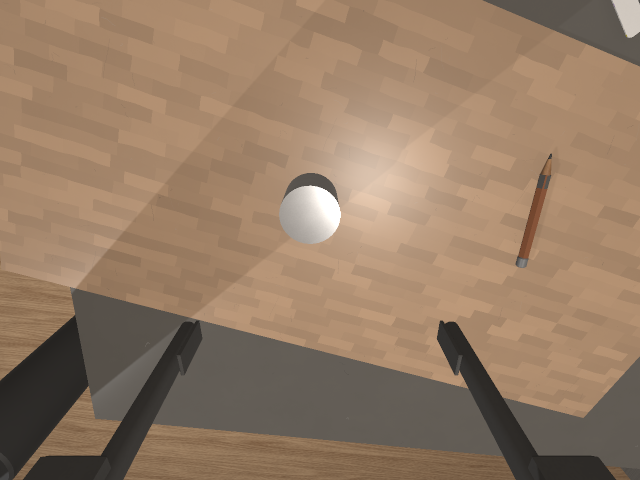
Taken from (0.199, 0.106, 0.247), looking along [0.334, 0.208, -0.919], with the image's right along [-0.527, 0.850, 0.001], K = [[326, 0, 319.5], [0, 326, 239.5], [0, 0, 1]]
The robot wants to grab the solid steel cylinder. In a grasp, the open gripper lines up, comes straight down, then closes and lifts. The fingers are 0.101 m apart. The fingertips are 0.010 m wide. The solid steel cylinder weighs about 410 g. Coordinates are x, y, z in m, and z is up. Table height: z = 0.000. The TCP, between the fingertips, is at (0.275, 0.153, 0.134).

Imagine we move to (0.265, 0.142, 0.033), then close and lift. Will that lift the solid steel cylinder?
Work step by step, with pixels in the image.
Open fingertips: (240, 218) and (386, 218)
Their height above the table: 0.033 m
Way in: clear.
The fingers overlap it by 0.008 m from their tips.
Width at the pads: 0.040 m
Once gripped, the pads press on it head-on.
Weight: about 410 g
Center of mass: (310, 206), 0.004 m horizontally from the middle of where it's gripped
The pads can hold that.
Answer: Yes
